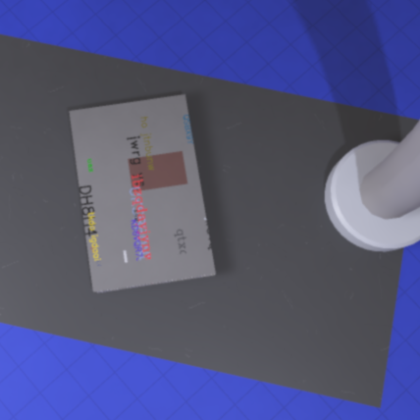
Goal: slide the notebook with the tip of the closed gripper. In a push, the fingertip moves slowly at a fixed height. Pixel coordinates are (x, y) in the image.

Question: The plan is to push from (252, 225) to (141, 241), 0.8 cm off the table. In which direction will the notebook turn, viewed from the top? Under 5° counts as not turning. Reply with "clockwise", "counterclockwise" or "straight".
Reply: clockwise
